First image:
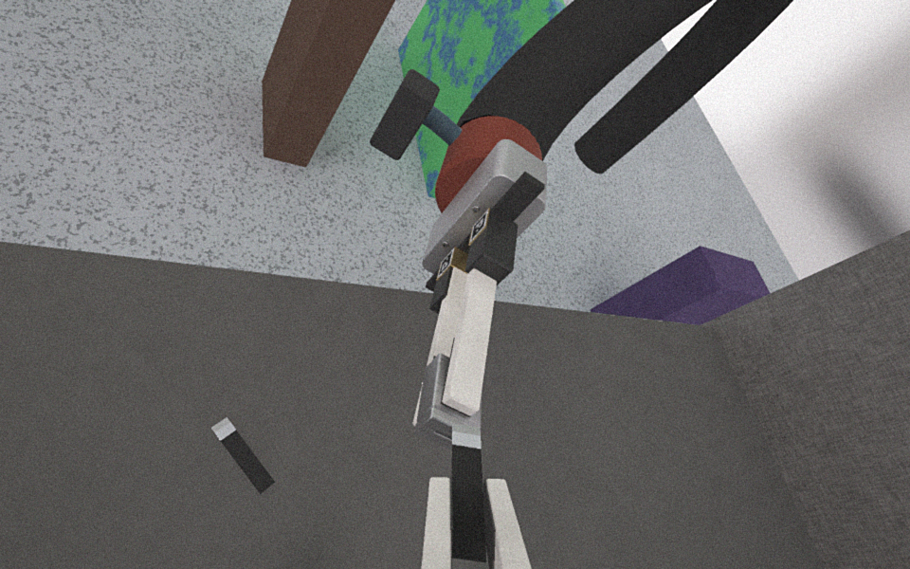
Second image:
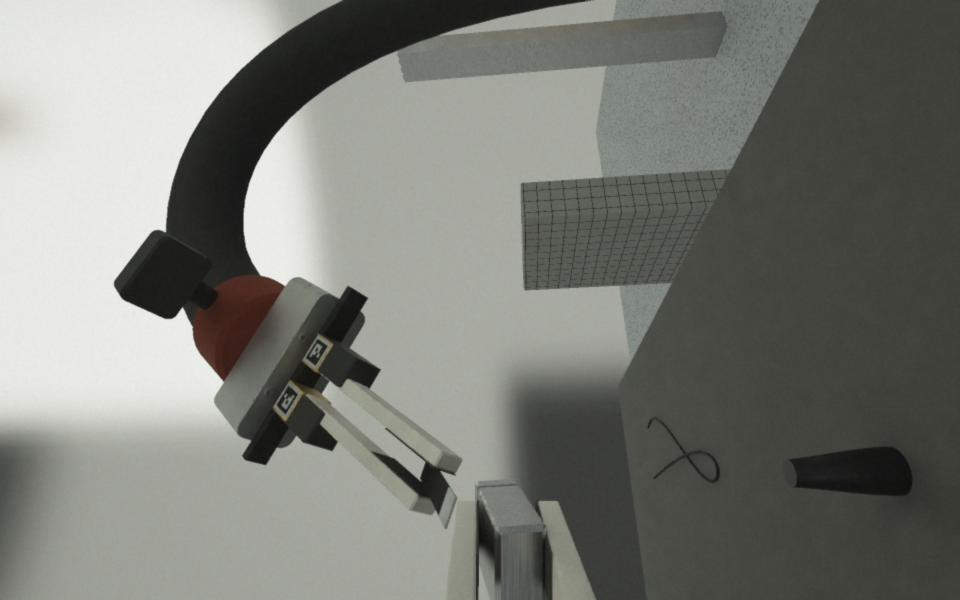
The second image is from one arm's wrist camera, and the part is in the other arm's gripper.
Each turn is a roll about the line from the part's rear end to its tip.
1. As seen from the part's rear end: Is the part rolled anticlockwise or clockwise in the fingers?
clockwise
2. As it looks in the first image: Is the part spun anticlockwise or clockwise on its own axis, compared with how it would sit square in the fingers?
clockwise
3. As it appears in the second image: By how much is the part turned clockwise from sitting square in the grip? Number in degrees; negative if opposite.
-11
